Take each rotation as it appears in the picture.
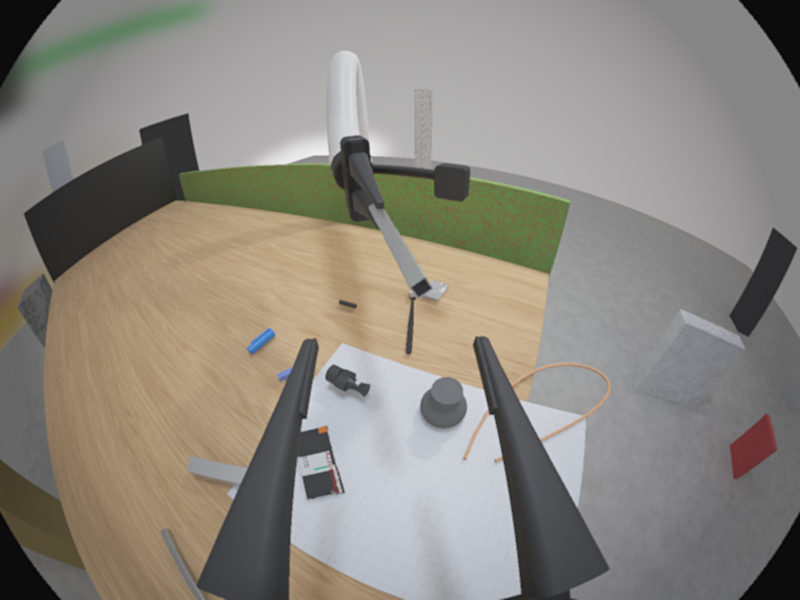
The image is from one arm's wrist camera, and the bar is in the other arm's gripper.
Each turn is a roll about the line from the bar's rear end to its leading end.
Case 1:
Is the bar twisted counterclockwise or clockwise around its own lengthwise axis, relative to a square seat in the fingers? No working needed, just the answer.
Counterclockwise

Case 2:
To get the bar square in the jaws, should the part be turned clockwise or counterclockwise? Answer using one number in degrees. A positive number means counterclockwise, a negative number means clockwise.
-30.3

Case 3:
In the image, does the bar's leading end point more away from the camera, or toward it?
Toward
